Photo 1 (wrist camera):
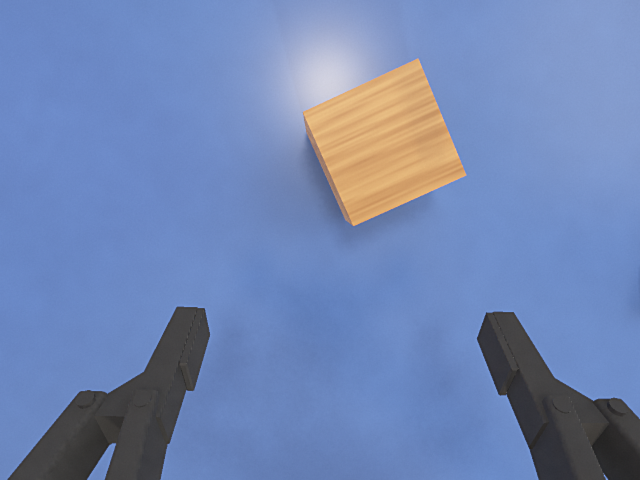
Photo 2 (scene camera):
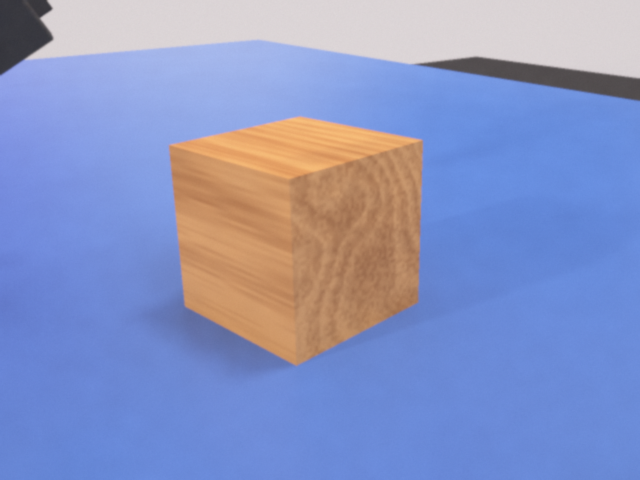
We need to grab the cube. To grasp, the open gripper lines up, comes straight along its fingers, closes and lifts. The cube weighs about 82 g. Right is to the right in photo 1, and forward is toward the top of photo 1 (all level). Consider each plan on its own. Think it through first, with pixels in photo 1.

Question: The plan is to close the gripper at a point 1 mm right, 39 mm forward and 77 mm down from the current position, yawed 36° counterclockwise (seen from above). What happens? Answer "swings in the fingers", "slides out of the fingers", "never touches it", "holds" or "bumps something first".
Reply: Open fingertips: (263, 258) and (413, 154)
Their height above the table: 7 mm
Way in: a finger hits the cube at (465, 174).
Answer: bumps something first

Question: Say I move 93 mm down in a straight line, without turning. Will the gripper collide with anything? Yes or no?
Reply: Path of the gripper's tip: (344, 323) to (334, 274)
Height above the table: 84 mm to -9 mm
After 81 mm, a finger hits the table at (243, 286).
Answer: Yes

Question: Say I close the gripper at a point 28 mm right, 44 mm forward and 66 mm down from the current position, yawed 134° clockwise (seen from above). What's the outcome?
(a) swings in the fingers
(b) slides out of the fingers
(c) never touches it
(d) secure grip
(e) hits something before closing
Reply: Open fingertips: (323, 263) and (462, 128)
Their height above the table: 18 mm
Way in: clear.
The fingers overlap it by 43 mm from their tips.
Width at the pads: 57 mm
Once gripped, the pads press on it about 5° from head-on.
Weight: about 82 g
Center of mass: (376, 151)
The pads can hold that.
Answer: d
